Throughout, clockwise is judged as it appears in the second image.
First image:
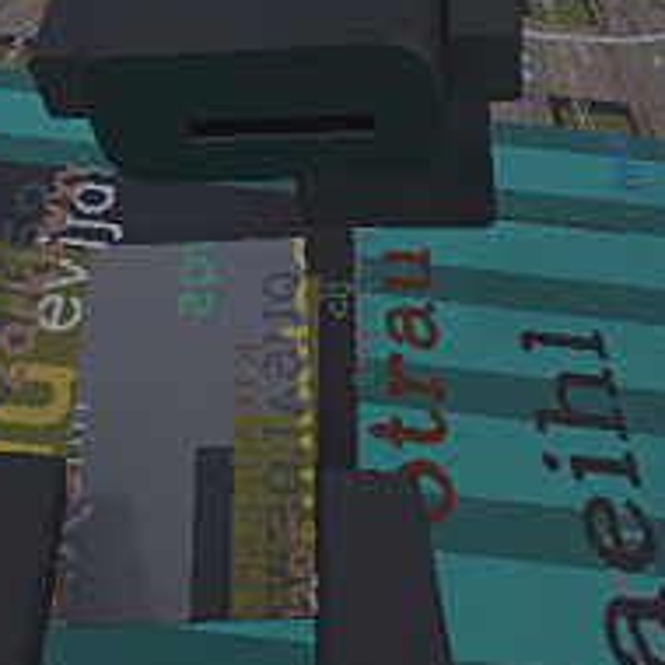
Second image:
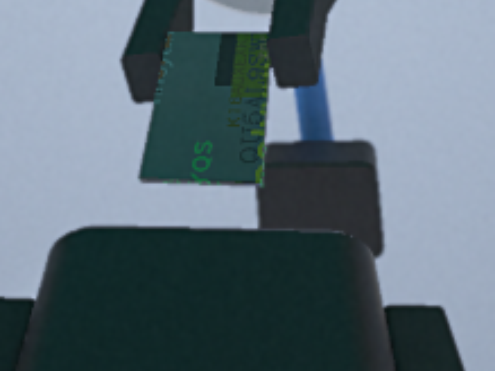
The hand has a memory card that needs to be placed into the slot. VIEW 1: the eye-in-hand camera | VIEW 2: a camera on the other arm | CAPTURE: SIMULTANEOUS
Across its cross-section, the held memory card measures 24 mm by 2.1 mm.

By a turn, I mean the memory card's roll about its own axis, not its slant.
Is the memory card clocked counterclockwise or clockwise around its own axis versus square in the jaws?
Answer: Clockwise

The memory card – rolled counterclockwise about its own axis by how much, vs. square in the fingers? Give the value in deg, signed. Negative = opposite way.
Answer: -7
